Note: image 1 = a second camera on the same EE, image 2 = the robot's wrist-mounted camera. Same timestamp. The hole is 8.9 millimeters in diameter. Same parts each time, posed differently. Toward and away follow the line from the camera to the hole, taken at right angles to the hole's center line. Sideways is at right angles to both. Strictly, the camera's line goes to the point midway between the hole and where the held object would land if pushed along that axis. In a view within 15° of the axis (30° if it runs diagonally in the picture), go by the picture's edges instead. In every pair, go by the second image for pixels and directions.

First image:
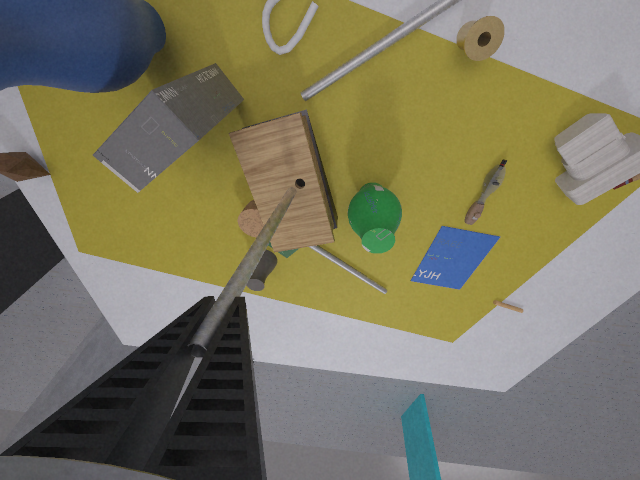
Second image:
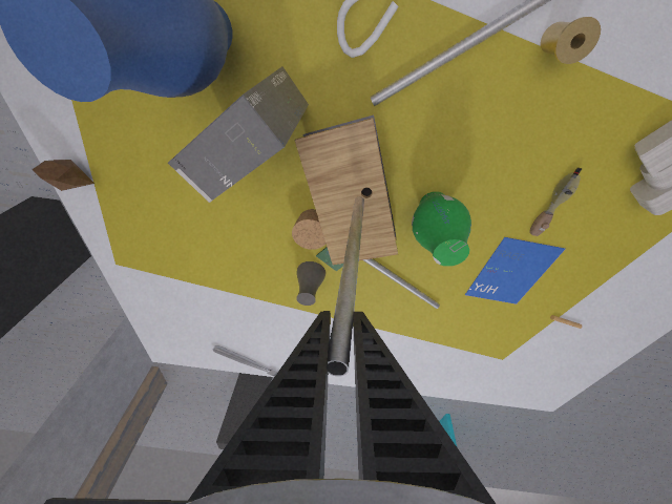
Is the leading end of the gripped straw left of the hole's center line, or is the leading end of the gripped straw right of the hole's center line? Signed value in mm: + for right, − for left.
-4.7
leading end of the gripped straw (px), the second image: (359, 201)
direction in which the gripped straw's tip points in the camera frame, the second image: [0.12, -0.49, 0.86]
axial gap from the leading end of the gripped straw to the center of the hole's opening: 9.7 mm

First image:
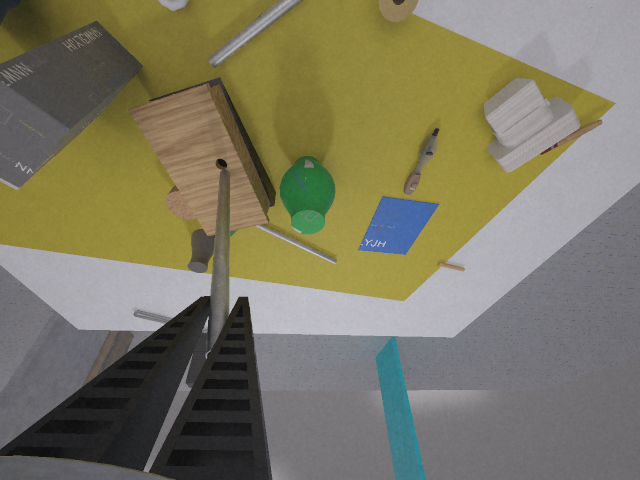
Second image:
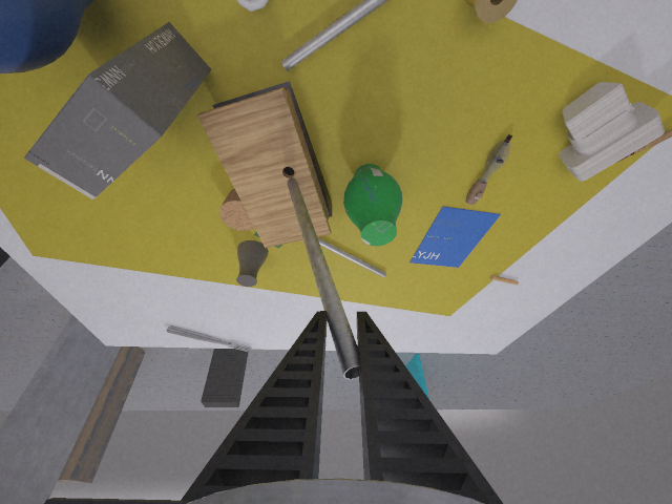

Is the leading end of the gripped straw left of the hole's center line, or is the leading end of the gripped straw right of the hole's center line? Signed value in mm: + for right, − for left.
4.9
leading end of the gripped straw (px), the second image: (292, 182)
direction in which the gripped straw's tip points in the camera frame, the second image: [-0.25, -0.58, 0.77]
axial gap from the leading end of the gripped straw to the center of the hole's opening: 3.2 mm

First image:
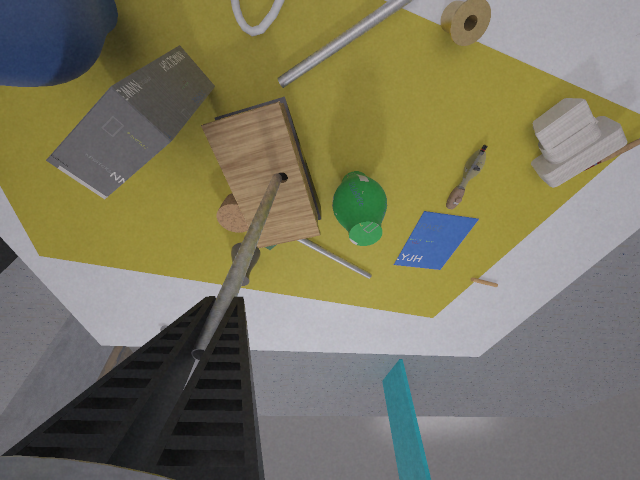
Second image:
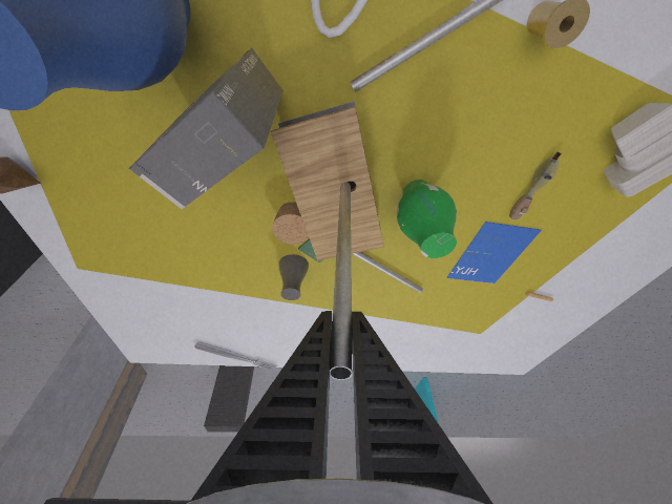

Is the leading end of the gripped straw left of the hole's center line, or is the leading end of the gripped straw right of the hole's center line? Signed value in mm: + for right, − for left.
-3.9
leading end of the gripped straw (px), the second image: (345, 187)
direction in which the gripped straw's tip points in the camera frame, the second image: [0.04, -0.57, 0.82]
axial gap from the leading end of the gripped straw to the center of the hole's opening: 0.4 mm

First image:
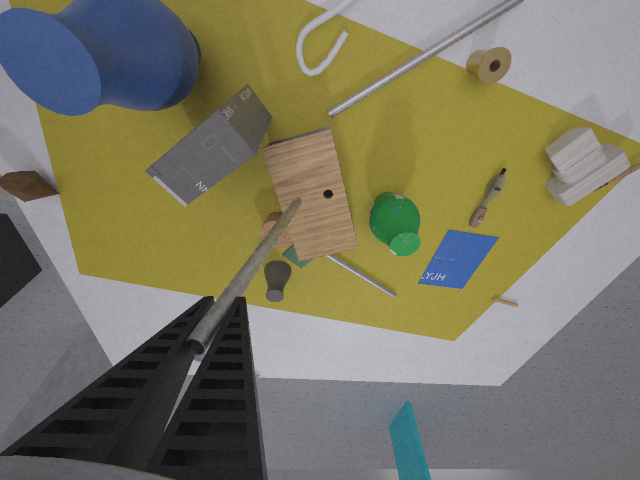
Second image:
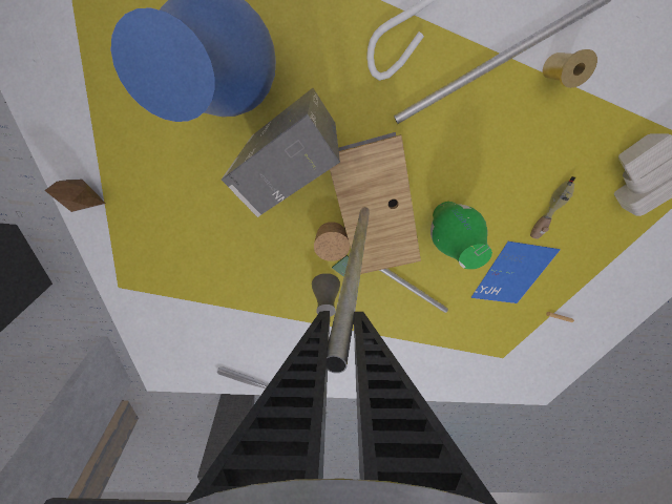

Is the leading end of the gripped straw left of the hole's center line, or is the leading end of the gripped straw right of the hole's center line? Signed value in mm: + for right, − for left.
-23.3
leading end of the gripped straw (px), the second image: (364, 211)
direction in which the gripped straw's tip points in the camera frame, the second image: [0.15, -0.43, 0.89]

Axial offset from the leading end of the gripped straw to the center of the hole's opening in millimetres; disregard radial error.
Can't tell exactly at this size: roughly 9 to 35 mm. A closer look would help.
